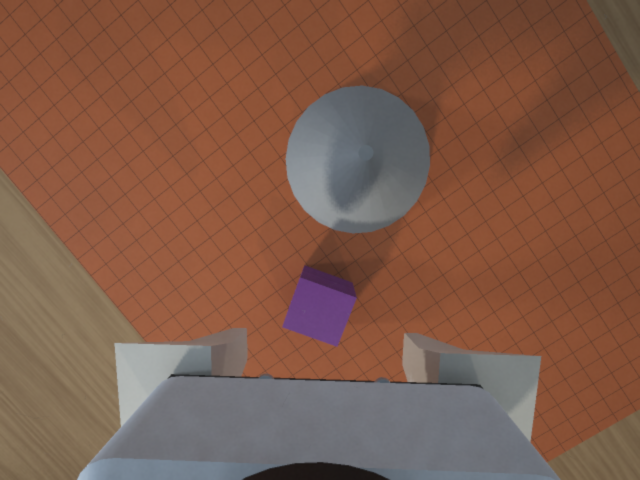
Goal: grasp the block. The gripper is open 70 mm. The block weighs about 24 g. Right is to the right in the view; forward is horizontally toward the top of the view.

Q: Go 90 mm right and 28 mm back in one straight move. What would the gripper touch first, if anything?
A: Nothing
